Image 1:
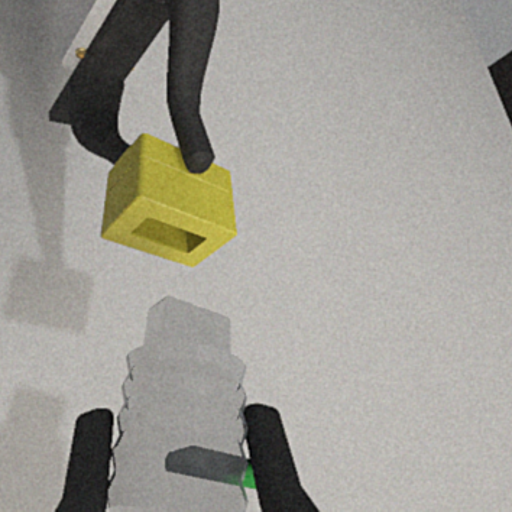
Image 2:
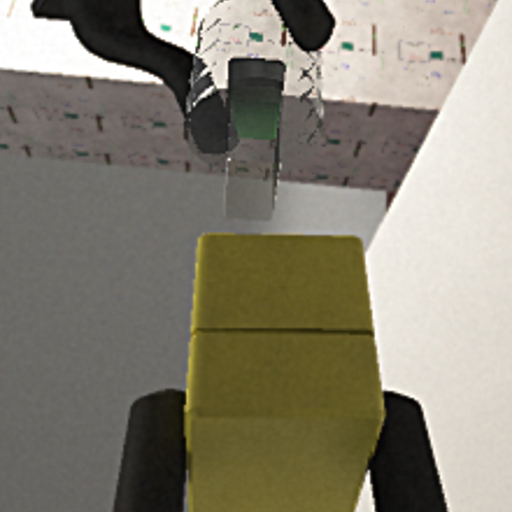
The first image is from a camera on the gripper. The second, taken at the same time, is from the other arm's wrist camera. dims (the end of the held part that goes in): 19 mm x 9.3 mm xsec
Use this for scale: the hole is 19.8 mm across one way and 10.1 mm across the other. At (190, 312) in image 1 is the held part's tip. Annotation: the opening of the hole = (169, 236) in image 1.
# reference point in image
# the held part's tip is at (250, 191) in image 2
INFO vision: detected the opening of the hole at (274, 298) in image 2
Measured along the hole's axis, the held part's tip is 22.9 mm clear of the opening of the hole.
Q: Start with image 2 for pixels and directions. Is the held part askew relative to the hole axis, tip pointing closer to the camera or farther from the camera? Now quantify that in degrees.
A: farther, 5 degrees

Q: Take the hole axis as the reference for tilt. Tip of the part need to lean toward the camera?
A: Yes

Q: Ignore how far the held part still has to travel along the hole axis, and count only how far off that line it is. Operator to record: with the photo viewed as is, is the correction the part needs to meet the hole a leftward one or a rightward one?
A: Rightward

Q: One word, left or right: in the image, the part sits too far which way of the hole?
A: left

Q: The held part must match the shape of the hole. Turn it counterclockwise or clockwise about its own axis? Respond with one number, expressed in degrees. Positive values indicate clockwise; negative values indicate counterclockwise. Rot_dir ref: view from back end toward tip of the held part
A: 2

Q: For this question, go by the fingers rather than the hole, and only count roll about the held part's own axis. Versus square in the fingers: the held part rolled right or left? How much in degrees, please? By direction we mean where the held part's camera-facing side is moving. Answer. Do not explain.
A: left, 29 degrees

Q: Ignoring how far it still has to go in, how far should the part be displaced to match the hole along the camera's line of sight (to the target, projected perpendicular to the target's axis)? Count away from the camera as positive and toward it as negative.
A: -3.8 mm

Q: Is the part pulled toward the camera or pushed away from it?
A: pushed

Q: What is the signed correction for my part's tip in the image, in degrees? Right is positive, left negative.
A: 2°

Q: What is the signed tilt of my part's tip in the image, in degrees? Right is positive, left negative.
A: -2°

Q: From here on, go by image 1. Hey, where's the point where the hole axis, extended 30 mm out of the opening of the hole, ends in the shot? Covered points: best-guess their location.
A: (168, 343)

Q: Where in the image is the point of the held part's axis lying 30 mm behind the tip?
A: (180, 452)

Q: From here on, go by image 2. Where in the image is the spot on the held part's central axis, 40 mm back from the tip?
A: (259, 33)

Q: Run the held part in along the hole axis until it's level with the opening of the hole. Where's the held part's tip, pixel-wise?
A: (249, 312)

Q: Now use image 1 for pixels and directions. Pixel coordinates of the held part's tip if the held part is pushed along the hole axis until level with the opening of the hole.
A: (188, 234)

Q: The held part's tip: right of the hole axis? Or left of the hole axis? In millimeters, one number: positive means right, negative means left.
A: 5.3

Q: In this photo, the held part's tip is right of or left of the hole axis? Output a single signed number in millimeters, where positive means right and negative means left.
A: 5.3

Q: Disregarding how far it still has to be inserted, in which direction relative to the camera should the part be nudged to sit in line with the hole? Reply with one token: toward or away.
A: away

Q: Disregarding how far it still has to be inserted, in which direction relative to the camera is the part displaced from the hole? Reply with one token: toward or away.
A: toward
